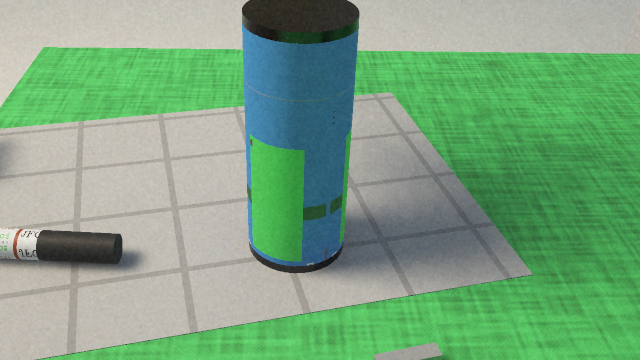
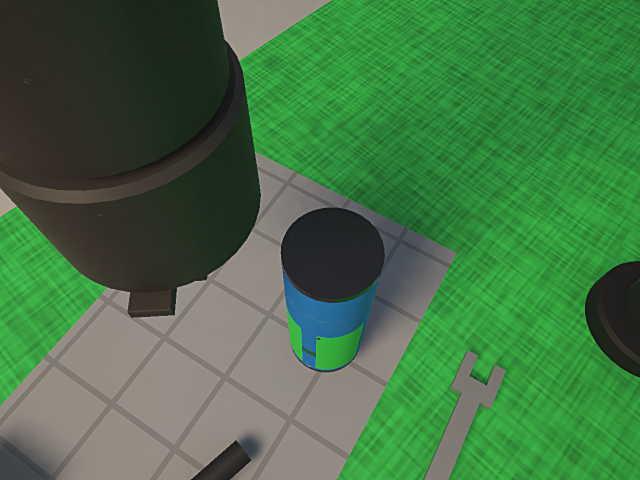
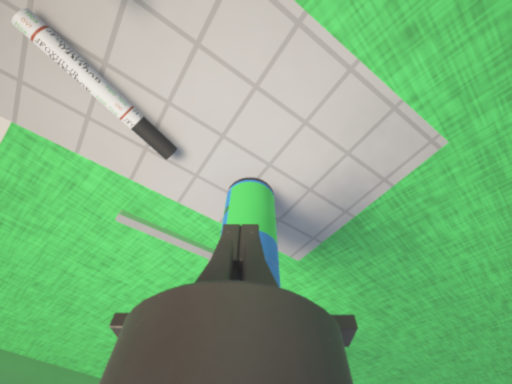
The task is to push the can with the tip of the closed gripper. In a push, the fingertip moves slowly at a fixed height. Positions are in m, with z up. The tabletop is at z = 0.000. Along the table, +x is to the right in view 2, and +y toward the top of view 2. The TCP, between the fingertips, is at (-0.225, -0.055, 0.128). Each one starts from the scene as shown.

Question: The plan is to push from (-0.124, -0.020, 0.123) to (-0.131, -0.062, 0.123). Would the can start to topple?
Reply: Yes

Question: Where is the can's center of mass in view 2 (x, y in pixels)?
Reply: (328, 301)

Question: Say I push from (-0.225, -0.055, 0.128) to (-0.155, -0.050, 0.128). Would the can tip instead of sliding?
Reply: Yes

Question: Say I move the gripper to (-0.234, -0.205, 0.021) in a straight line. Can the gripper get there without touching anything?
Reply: Yes.
